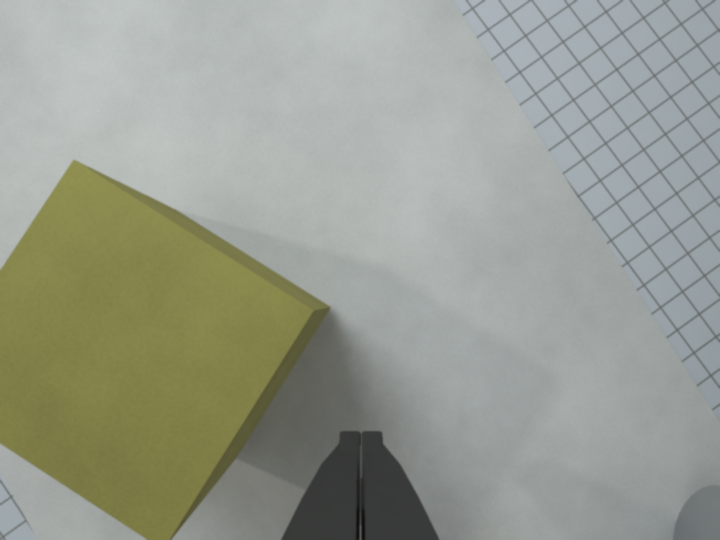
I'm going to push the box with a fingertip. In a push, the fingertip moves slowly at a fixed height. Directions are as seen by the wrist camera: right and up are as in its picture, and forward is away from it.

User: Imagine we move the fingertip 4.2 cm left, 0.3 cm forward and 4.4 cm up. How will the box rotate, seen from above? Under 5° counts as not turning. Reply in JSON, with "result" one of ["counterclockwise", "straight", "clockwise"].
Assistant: {"result": "counterclockwise"}
